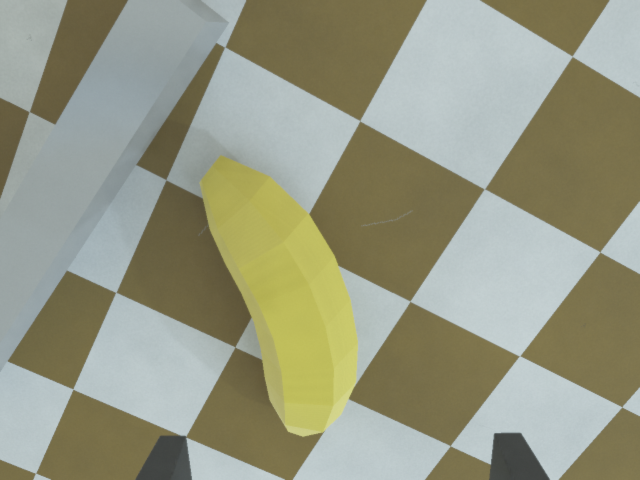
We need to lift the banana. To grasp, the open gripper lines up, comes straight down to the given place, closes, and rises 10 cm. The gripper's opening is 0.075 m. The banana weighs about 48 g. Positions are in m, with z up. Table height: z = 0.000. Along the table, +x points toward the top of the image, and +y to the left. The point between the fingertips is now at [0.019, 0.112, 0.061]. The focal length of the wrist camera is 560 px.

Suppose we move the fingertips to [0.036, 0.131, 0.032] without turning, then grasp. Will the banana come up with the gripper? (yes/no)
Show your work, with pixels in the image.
Open fingertips: [142, 344] and [403, 340]
Their height above the table: 0.032 m
Way in: clear.
Between the pads: nothing. They close 0.004 m short of it.
Answer: no
